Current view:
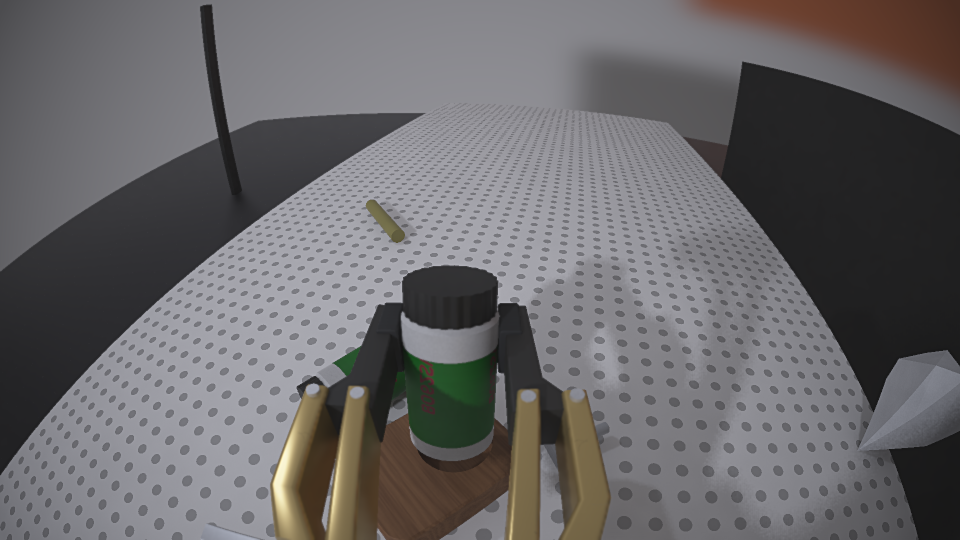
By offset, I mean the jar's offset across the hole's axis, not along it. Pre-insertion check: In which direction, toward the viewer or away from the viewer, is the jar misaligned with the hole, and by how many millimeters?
Toward the viewer, 8.4 mm
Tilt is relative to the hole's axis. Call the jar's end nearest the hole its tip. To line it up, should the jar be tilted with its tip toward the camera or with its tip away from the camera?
Tilt it 16° with its tip away from the camera.
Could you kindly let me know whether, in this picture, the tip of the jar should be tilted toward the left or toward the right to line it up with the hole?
The tip should be tilted toward the right.
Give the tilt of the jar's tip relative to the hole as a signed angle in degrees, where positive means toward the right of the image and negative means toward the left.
-3°
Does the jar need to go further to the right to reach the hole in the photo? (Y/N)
Y
